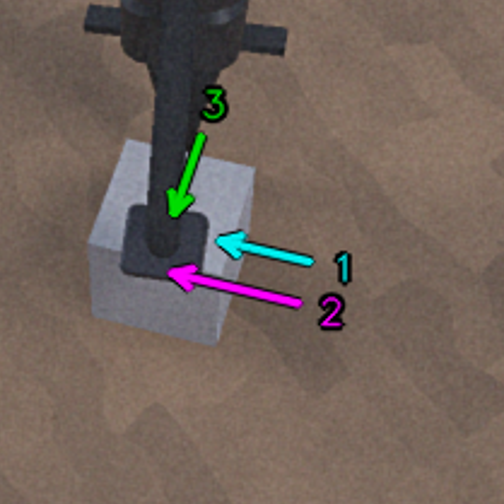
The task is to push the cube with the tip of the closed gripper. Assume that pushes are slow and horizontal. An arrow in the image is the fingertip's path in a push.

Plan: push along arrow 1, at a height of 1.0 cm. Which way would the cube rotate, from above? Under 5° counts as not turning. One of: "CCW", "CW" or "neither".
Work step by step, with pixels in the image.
The push goes from [309, 261] to [221, 240].
In the image, it goes mostly left.
The center of mass is at [171, 244]. Projected to the push's height, it's at [171, 268].
The push's line passes above the center of mass.
Pushing left, above the center of mass, turns it counterclockwise.
Answer: CCW
